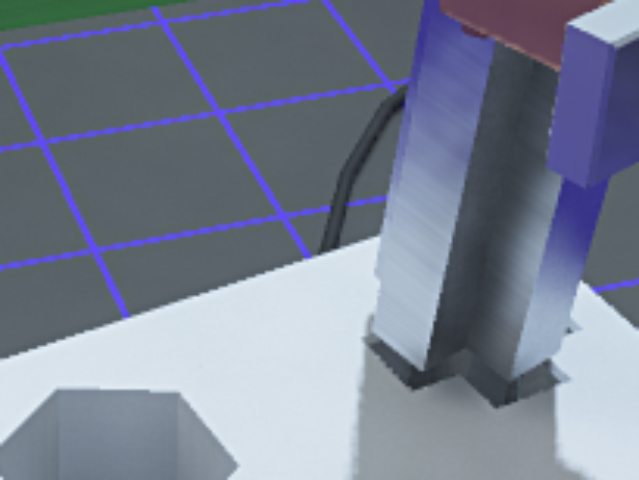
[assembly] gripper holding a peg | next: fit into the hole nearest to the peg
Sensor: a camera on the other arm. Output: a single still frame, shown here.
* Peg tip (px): (464, 312)
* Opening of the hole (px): (471, 333)
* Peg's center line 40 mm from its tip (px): (514, 102)
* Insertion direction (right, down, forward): [0.00, 0.74, 0.67]
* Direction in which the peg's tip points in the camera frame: [-0.03, 0.69, 0.72]
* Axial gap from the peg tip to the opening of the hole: 5.0 mm
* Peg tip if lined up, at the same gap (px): (475, 308)
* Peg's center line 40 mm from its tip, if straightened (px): (500, 90)
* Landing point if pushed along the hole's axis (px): (460, 337)
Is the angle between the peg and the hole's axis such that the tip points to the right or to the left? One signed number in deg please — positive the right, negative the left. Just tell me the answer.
-3.0
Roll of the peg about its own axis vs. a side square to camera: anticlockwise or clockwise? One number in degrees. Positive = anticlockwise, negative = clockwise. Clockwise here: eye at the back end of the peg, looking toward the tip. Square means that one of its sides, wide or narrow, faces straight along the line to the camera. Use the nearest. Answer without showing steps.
-35.8
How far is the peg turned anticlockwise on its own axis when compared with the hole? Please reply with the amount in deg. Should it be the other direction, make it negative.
10.8
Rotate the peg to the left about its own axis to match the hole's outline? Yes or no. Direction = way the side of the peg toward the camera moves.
Yes
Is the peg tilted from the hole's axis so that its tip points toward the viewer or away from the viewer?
Away
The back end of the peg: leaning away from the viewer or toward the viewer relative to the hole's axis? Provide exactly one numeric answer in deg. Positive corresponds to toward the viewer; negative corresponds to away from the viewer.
3.5
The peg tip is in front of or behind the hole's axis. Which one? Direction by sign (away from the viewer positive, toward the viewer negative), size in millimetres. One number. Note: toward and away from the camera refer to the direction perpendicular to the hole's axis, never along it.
-1.3
